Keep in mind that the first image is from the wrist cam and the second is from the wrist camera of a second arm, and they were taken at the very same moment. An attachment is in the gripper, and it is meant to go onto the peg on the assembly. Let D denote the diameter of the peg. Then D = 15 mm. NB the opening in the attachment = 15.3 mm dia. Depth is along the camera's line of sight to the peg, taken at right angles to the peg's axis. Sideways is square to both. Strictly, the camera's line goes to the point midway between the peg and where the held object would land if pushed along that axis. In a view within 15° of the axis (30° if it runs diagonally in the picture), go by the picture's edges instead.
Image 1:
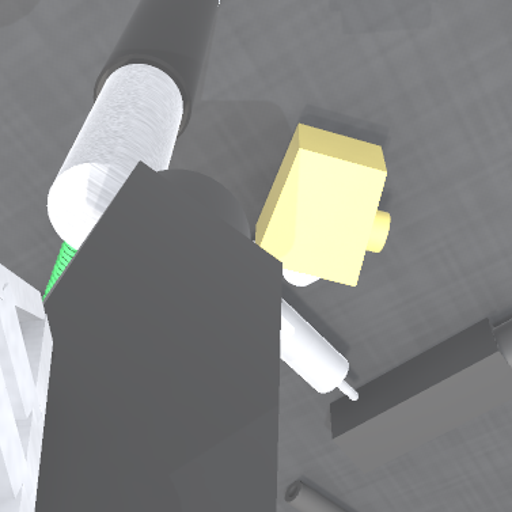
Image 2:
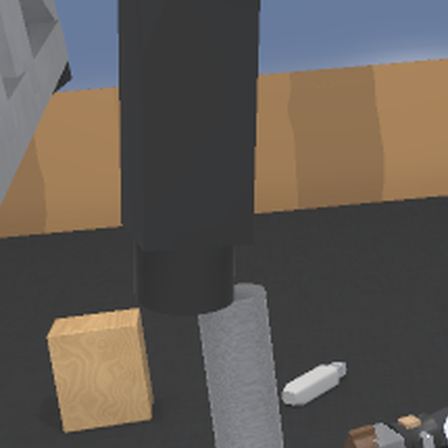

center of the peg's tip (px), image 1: (100, 212)
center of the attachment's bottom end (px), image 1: (180, 238)
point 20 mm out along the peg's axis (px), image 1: (71, 286)
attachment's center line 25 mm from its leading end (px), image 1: (155, 307)
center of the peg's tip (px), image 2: (230, 292)
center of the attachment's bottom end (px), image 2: (185, 298)
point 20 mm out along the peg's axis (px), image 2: (218, 202)
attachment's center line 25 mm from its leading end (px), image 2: (186, 180)
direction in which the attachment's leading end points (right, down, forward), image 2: [-0.08, 0.95, 0.32]
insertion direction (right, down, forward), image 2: [0.08, 0.97, 0.25]
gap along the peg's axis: 2 mm
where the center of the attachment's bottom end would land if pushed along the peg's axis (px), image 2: (186, 306)
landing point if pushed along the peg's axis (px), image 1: (181, 232)
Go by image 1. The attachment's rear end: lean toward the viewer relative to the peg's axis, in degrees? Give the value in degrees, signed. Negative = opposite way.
9
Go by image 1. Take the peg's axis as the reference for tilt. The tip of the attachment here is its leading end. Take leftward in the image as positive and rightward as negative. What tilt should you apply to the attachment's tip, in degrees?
4°
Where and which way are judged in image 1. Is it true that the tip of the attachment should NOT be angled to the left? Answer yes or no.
no
